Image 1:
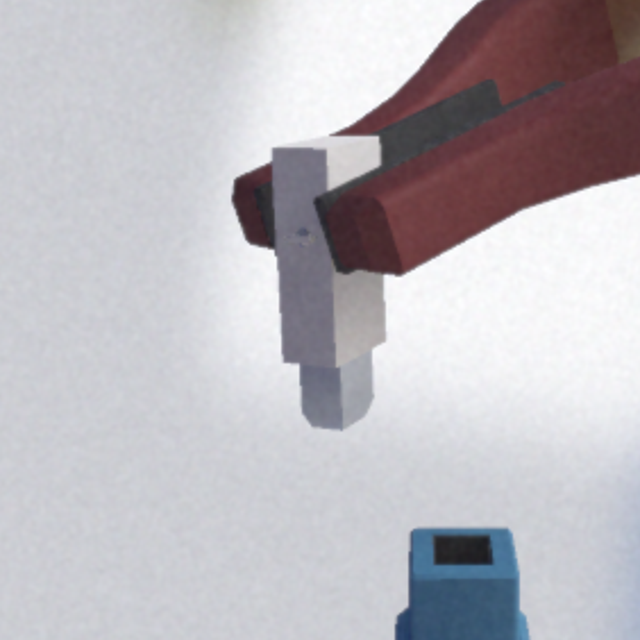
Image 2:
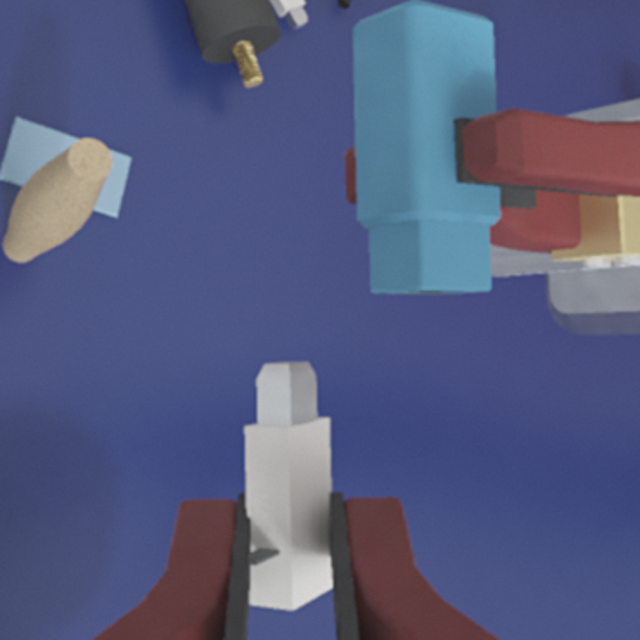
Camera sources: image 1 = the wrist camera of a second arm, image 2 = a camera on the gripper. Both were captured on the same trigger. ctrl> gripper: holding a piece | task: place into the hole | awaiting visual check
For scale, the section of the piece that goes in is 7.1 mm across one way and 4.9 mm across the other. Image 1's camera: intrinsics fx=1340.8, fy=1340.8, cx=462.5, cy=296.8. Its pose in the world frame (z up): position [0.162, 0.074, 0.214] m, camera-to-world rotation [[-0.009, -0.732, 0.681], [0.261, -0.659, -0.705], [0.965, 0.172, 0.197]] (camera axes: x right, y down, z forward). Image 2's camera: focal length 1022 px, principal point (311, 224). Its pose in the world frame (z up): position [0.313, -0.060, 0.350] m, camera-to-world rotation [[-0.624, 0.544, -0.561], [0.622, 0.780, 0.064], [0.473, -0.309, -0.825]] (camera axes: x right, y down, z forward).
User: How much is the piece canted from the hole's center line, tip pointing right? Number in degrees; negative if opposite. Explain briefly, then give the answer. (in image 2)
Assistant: Tip at (286, 363)
20 mm back along its center line: (290, 518)
If it were straight, that would be at (289, 519)
The difference has a component of 1.2 px right
At about 7.71 px/mm, that's 1.2 / 7.71 = 0.2 mm
Its back end leans asin(0.2 / 20) = 1° that way, so its tip points left
Final answer: -1
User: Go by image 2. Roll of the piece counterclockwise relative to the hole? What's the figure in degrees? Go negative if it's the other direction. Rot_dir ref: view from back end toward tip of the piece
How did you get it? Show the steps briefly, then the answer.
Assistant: Across its tip, its midline runs from (274, 363) to (298, 363)
Matched to the hole, that would run from (278, 362) to (294, 363)
So it's rolled about 25° clockwise
Final answer: -25
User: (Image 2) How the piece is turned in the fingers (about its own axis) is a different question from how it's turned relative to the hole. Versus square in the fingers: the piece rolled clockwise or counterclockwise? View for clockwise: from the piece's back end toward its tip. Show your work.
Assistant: Across its tip, its midline runs from (274, 363) to (298, 363)
Square in the fingers, that would run from (272, 363) to (300, 362)
So it's rolled about 29° counterclockwise
Final answer: Counterclockwise
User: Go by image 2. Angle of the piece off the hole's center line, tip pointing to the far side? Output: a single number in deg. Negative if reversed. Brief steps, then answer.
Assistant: If it were straight, the piece would be seen about 91° from end-on
It's seen about 93° from end-on
Its back end leans 93 - 91 = 2° to the far side, so its tip points to the near side
Final answer: -2
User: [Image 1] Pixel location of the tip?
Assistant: (339, 421)
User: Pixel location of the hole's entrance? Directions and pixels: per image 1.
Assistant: (462, 549)
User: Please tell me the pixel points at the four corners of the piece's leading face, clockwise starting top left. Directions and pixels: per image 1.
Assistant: (312, 427), (336, 412), (365, 416), (342, 430)
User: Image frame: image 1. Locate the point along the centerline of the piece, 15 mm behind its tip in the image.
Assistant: (332, 283)
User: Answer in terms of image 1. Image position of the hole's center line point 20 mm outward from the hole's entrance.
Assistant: (462, 349)
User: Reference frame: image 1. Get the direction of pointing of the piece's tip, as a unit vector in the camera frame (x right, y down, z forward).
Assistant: [0.02, 0.98, 0.22]
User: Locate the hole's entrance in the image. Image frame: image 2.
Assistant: (431, 292)
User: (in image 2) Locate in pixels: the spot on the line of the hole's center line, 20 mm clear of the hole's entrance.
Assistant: (436, 447)
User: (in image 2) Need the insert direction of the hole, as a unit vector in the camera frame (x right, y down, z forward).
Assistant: [-0.02, -0.99, 0.11]
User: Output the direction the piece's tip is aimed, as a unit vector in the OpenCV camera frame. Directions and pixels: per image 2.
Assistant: [-0.03, -1.00, 0.08]
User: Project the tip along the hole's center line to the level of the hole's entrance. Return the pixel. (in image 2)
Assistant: (285, 295)
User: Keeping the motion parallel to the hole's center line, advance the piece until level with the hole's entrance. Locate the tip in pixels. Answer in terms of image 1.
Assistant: (340, 501)
